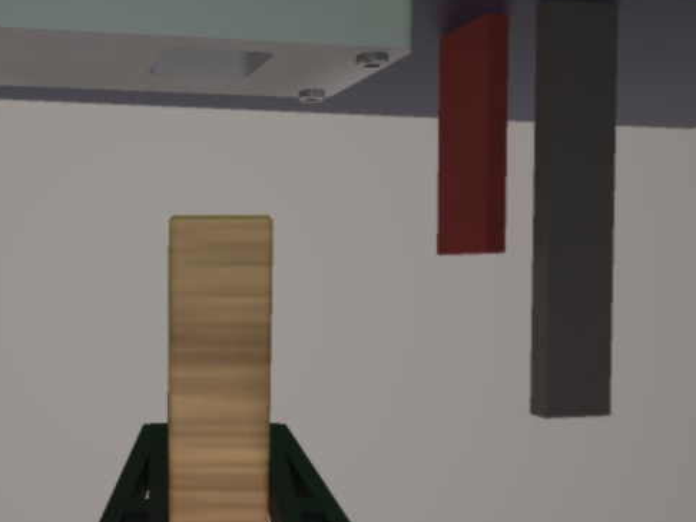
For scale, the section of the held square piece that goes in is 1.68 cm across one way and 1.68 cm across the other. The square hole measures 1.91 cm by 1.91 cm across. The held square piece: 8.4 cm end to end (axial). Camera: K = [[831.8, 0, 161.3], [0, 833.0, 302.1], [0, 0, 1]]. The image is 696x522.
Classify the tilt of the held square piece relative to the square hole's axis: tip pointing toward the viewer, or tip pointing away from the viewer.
toward
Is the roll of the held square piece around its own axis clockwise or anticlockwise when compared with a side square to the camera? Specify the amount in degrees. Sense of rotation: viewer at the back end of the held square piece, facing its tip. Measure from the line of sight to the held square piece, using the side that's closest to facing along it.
4 degrees clockwise
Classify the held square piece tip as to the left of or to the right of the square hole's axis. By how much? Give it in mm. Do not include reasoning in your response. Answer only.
1.7 mm right
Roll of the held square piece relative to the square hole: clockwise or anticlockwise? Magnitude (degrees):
11 degrees anticlockwise
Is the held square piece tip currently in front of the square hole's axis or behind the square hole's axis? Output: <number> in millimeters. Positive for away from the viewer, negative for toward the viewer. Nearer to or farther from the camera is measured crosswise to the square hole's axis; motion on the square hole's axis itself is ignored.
-6.8
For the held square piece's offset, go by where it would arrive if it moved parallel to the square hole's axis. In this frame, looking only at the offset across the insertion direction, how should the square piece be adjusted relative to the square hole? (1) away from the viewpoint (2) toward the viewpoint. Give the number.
1
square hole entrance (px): [208, 64]
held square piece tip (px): [218, 216]
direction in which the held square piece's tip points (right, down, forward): [0.00, -1.00, -0.08]
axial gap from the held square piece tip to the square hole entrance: 27.3 mm
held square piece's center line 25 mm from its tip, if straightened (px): [218, 363]
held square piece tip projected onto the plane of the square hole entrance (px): [218, 53]
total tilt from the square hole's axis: 2 degrees
